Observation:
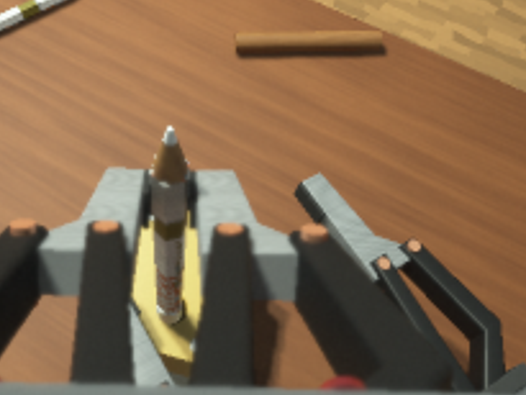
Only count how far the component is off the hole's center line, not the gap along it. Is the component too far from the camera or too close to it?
Too close to the camera, by 1.5 mm.
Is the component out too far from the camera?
No
